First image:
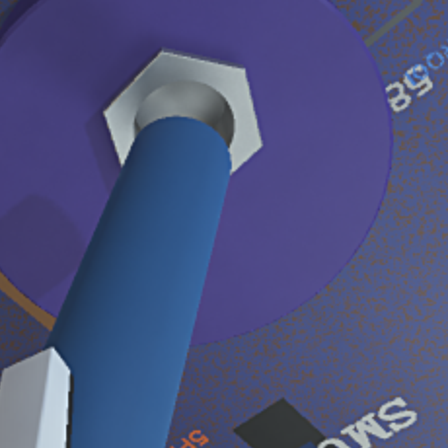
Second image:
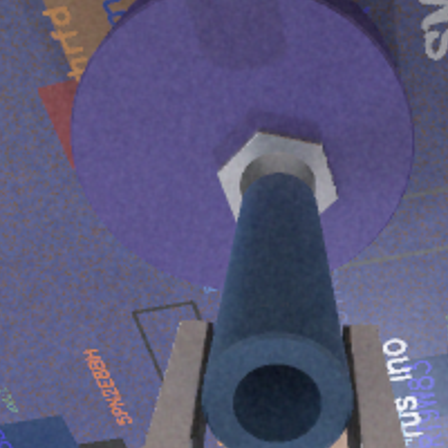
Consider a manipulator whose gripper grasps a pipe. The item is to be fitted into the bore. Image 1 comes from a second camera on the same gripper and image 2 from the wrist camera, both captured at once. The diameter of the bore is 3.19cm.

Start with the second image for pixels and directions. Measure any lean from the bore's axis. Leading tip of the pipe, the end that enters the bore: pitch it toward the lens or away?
Toward the lens
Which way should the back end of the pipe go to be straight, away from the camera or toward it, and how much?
Away from the camera, 15 degrees.
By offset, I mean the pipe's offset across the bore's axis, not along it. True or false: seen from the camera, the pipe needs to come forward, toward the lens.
False
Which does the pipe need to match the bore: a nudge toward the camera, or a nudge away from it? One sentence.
It needs a nudge away from the camera.
